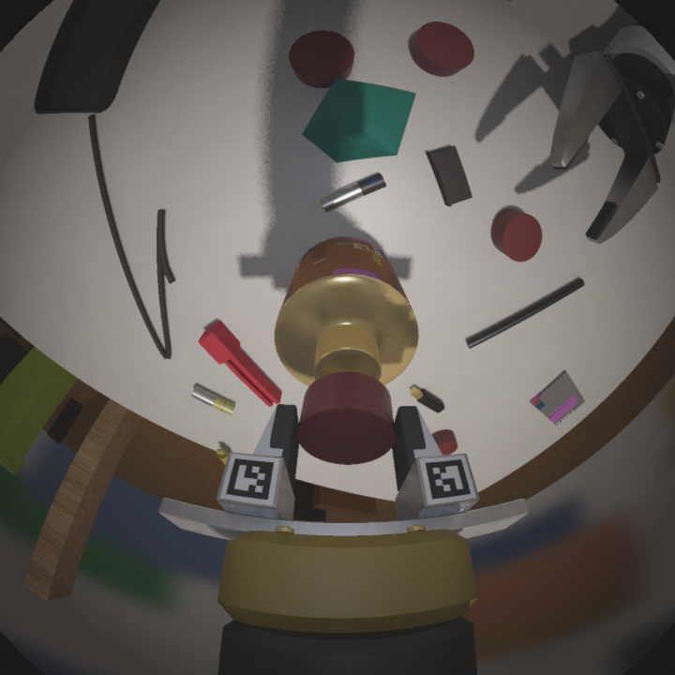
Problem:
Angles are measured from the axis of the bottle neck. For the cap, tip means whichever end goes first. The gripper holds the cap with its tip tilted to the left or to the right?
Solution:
The tip is tilted to the right.
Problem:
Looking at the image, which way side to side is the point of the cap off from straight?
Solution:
Right
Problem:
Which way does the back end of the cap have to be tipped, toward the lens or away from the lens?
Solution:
Away from the lens
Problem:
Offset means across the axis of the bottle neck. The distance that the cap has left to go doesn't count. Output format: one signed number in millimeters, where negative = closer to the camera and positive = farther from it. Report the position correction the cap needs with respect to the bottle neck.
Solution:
-3.7
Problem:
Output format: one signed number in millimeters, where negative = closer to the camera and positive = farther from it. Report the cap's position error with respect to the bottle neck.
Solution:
3.7
